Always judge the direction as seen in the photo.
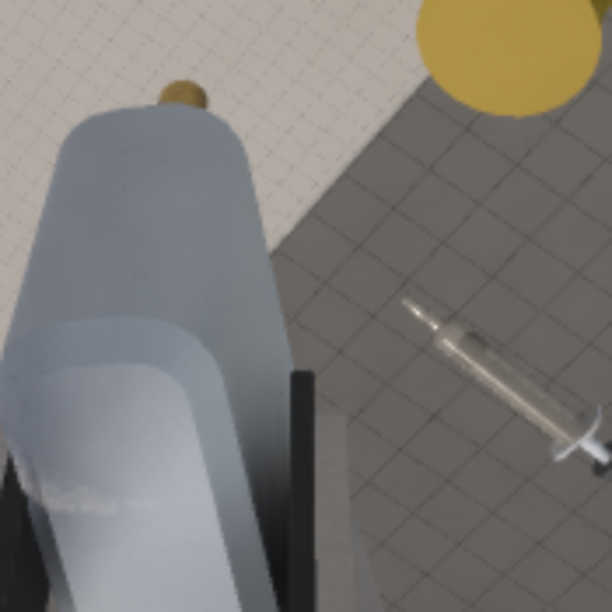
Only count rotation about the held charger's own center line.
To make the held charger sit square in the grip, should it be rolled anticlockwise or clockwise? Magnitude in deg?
clockwise, 10°

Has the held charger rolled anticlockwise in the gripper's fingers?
yes
